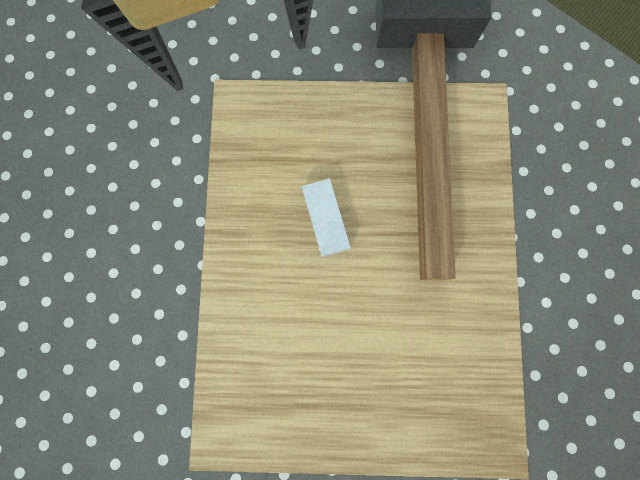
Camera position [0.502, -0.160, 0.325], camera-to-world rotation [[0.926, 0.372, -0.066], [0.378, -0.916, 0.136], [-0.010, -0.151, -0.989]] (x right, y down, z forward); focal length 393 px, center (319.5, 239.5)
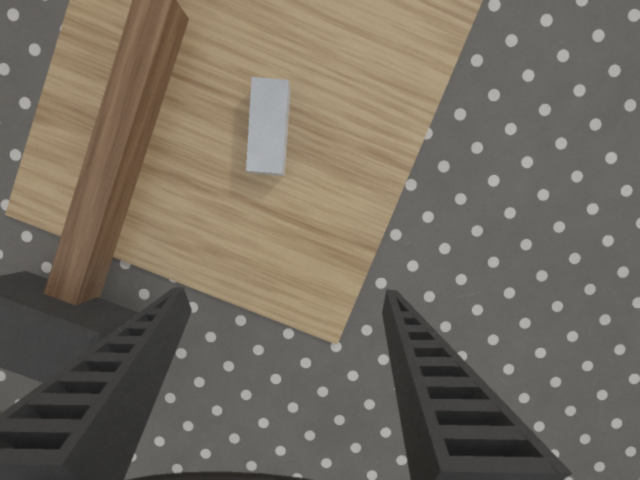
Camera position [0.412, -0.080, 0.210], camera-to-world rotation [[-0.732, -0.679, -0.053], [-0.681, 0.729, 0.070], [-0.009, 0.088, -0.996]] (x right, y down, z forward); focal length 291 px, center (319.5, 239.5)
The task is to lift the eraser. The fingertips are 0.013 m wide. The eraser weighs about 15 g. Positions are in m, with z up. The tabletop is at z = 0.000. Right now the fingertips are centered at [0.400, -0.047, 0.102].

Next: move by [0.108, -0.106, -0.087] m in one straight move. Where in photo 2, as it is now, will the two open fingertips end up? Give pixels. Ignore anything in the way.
[231, 25] and [348, 25]

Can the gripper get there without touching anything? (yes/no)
yes

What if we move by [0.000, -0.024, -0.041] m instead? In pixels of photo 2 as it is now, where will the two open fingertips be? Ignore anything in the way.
[255, 242] and [400, 244]

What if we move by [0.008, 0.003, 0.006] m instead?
[156, 295] and [364, 298]
